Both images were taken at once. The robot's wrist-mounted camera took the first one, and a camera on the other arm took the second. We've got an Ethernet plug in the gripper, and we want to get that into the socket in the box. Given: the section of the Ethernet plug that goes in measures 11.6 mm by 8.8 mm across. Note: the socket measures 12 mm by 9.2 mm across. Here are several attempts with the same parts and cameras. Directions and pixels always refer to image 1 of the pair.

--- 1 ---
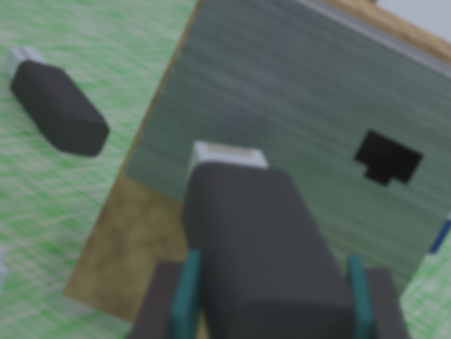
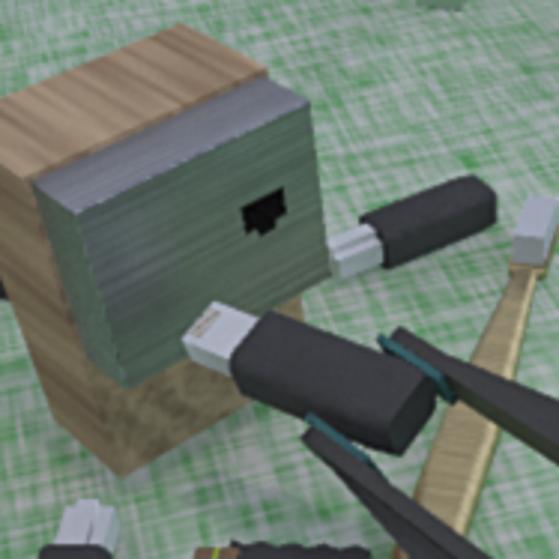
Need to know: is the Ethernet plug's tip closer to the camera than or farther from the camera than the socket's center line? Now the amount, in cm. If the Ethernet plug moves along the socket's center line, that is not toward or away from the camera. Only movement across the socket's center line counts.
0.51 cm closer
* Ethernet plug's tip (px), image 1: (223, 163)

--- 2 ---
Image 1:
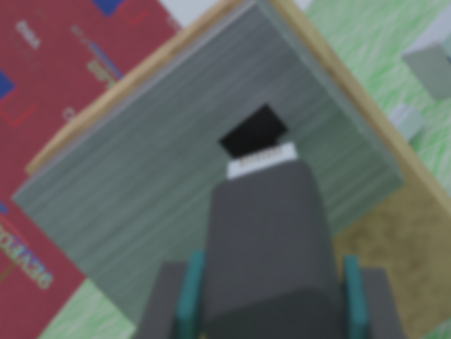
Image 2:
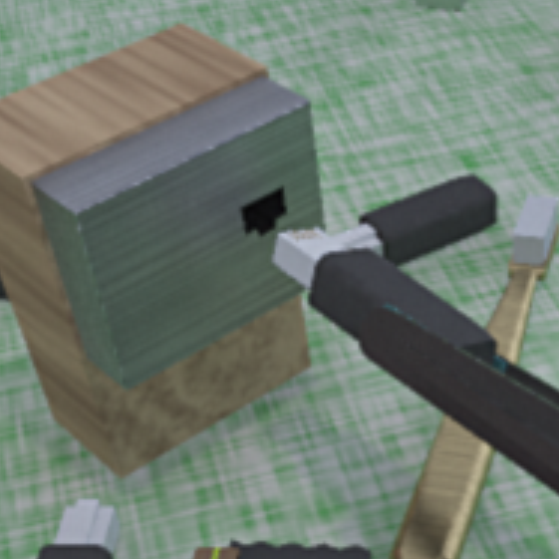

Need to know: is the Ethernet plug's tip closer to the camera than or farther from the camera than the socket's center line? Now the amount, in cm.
0.29 cm farther
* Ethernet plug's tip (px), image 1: (266, 169)
